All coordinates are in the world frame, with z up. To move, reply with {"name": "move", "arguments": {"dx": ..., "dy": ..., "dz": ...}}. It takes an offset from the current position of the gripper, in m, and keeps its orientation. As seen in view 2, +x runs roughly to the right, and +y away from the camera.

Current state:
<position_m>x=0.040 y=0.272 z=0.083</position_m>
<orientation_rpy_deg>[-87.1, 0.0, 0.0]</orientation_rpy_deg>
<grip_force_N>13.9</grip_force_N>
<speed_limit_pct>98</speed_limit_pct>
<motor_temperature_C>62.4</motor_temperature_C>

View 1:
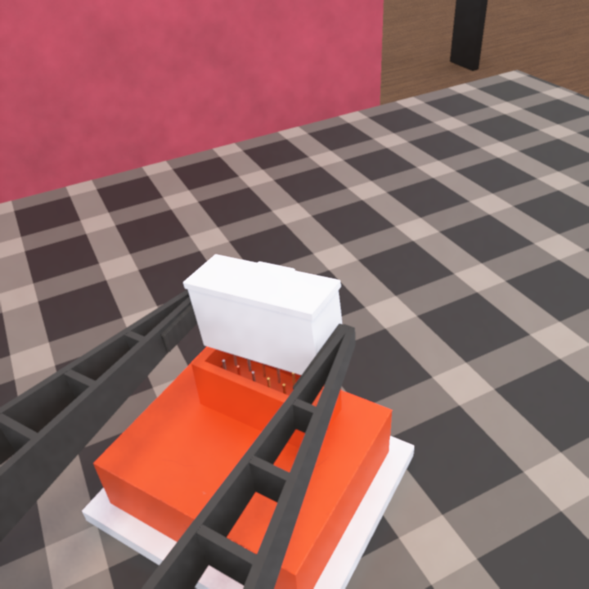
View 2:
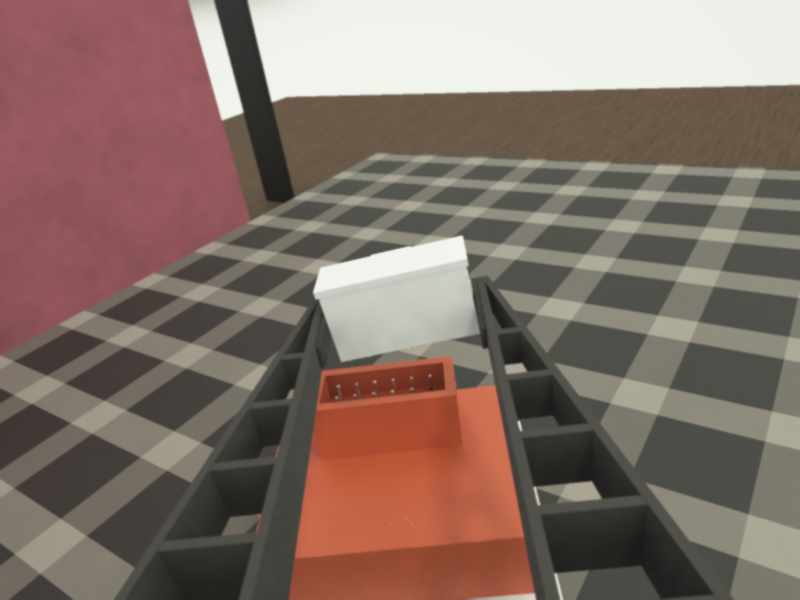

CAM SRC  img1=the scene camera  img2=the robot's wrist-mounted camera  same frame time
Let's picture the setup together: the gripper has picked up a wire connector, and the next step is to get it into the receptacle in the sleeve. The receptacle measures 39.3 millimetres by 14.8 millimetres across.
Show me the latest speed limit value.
98%

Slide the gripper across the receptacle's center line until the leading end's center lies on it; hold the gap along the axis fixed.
{"name": "move", "arguments": {"dx": -0.012, "dy": 0.011, "dz": 0.000}}
